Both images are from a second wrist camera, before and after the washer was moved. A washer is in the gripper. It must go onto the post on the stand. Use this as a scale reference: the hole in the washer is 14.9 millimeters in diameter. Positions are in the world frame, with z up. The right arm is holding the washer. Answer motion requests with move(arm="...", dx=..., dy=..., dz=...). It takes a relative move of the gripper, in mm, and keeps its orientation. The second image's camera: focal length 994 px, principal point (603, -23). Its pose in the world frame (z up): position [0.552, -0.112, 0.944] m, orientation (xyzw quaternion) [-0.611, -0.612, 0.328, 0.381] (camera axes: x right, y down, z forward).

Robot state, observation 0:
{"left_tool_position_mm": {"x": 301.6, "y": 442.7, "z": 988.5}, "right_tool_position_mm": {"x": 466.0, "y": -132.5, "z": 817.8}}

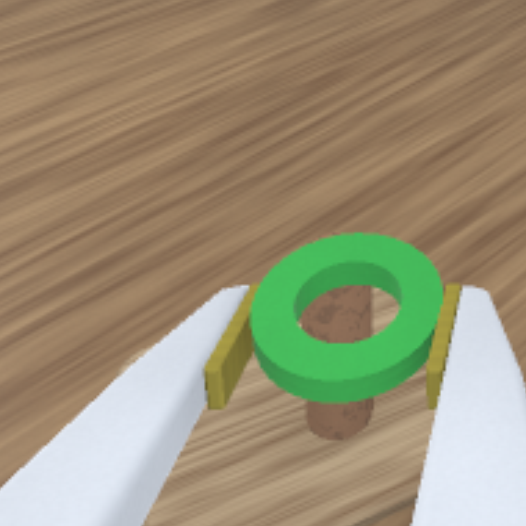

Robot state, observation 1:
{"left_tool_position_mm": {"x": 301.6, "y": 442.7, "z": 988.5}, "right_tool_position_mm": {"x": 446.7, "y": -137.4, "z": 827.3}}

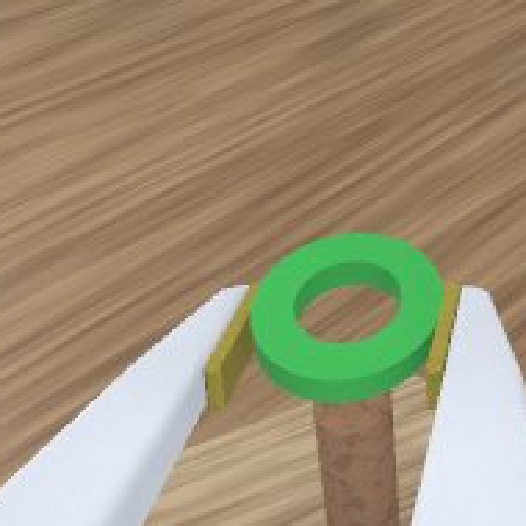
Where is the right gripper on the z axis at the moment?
827.3
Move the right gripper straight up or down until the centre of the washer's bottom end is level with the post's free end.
move(arm="right", dx=0.0, dy=0.0, dz=-10.6)
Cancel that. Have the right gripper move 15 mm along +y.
move(arm="right", dx=0.0, dy=15.0, dz=0.0)
